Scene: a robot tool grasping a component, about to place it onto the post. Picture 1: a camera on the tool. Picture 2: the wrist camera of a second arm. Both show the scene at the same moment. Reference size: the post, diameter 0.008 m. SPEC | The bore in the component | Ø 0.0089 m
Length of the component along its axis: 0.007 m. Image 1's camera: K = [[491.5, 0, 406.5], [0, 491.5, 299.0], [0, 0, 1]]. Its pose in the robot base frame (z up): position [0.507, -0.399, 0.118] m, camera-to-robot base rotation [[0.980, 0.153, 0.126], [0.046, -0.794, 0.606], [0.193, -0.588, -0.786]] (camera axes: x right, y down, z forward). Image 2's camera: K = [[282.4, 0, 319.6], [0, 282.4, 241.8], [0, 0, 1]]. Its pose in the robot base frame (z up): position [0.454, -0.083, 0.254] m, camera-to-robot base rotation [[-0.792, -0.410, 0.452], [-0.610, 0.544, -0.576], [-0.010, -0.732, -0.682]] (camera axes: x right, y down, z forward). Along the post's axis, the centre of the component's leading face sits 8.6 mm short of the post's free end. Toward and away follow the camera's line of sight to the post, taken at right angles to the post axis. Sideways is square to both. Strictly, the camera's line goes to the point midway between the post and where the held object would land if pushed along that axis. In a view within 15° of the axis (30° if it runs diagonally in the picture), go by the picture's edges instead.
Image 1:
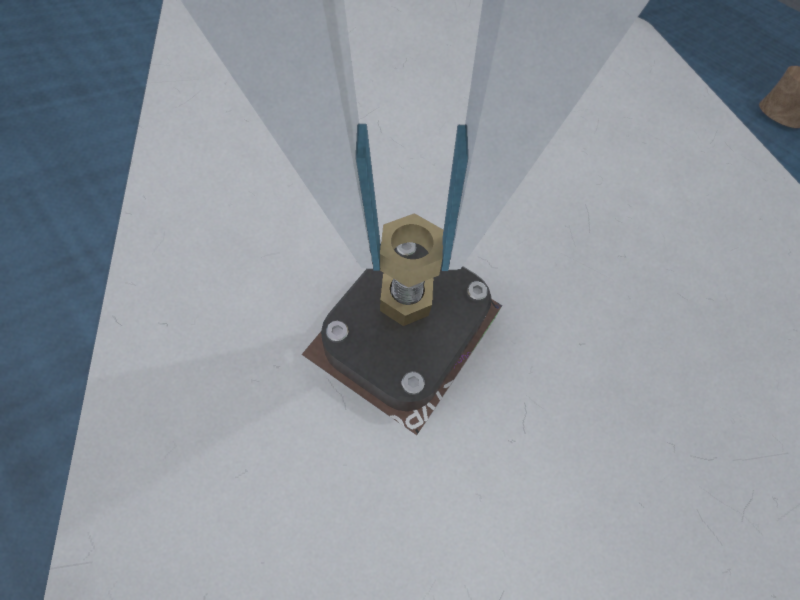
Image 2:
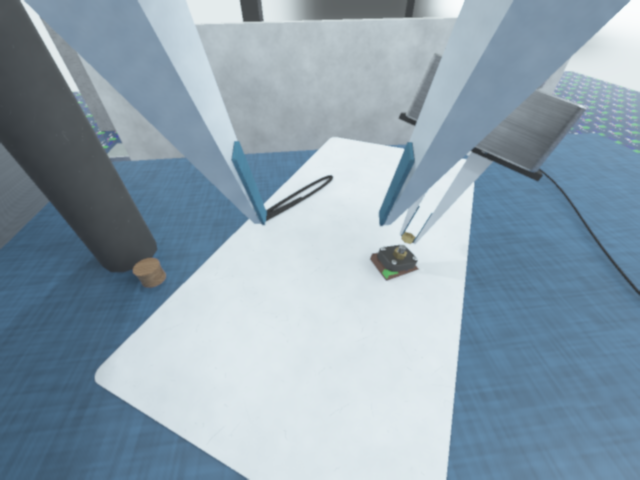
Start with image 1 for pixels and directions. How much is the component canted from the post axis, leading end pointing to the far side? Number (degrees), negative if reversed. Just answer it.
-1

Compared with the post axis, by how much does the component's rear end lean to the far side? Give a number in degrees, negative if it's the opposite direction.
1

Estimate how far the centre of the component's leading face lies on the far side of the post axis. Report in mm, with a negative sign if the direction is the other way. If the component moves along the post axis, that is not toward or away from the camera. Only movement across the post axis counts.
-1

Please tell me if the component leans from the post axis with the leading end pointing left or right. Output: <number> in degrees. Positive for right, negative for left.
2

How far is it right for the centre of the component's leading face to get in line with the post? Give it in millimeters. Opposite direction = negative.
0

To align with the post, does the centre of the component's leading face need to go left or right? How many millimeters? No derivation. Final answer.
0 mm

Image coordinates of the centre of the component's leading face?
(410, 259)

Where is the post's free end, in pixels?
(409, 273)

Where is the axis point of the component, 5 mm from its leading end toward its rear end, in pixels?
(411, 246)

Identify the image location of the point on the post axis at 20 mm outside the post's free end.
(417, 224)

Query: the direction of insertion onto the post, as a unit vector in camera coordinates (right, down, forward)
[-0.08, 0.44, 0.89]

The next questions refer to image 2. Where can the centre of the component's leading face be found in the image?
(406, 240)

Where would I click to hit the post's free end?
(403, 246)

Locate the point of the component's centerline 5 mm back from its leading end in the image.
(408, 236)

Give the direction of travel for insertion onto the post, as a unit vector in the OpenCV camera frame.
[-0.19, 0.77, 0.61]

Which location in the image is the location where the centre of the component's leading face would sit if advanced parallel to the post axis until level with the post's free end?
(404, 246)

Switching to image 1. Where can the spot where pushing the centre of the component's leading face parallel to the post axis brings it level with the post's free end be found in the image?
(407, 278)
